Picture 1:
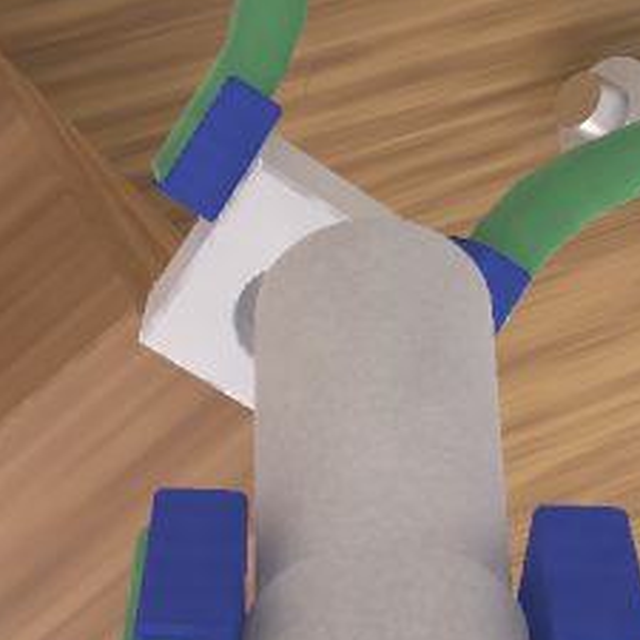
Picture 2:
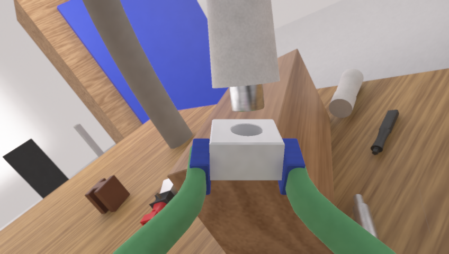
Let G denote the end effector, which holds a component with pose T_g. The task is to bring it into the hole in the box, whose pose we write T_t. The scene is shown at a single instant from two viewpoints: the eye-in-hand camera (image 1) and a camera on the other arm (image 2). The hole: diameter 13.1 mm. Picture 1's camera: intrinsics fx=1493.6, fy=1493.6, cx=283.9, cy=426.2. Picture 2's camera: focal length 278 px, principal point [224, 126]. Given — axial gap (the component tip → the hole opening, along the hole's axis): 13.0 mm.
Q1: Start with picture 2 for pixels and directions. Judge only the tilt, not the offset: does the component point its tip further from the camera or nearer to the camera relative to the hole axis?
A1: nearer

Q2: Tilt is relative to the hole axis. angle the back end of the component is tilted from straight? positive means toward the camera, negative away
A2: -11°

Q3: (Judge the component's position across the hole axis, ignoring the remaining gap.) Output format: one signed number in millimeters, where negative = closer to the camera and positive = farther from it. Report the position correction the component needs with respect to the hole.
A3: 13.0
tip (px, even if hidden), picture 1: [371, 272]
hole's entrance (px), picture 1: [292, 319]
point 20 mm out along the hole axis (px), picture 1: [293, 391]
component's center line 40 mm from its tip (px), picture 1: [380, 537]
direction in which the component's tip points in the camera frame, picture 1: [0.03, -0.62, 0.78]
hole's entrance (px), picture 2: [246, 129]
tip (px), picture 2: [248, 109]
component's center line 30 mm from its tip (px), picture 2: [239, 19]
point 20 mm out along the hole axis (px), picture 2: [248, 81]
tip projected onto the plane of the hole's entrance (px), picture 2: [246, 142]
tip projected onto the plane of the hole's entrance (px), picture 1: [365, 232]

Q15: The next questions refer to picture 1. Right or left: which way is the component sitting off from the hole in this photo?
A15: right

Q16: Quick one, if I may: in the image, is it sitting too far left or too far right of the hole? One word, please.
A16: right
